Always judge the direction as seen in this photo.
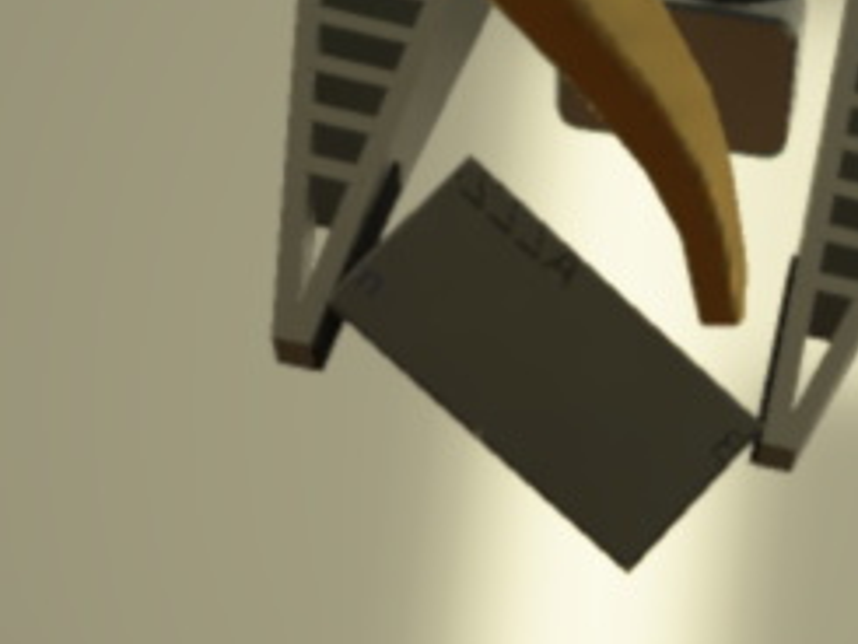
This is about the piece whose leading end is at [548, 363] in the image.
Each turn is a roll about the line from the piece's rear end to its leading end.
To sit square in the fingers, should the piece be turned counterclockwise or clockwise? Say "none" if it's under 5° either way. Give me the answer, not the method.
counterclockwise
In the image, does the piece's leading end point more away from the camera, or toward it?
toward
